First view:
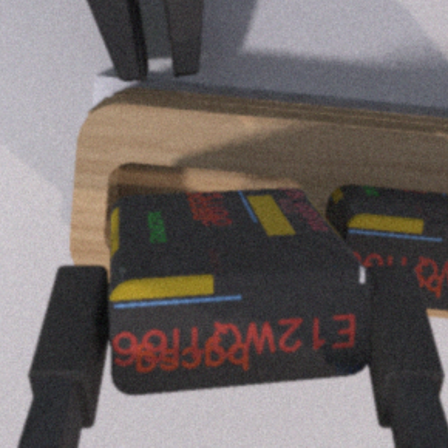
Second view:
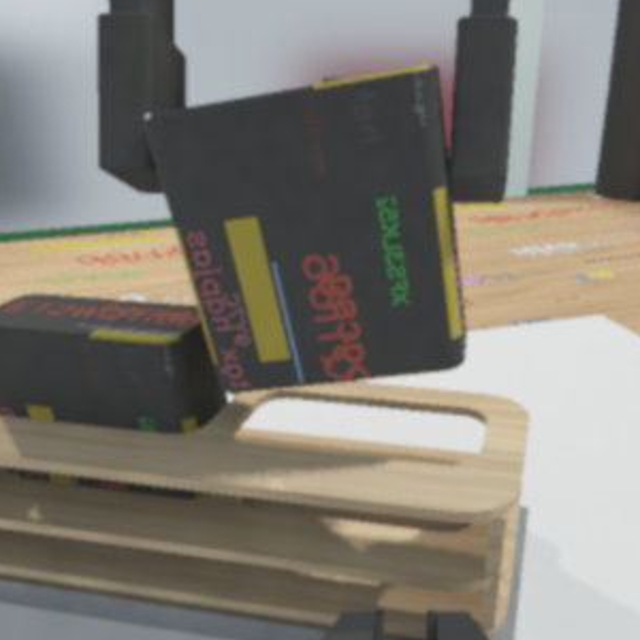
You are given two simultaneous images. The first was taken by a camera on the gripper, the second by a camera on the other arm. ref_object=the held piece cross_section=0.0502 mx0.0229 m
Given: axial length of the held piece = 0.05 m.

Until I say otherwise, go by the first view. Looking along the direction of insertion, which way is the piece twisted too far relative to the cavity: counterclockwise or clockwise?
counterclockwise

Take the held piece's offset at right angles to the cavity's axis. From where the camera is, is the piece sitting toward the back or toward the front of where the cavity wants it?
front

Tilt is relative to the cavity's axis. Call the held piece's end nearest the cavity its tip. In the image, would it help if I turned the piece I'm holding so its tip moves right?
Yes

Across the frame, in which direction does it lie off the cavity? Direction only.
right
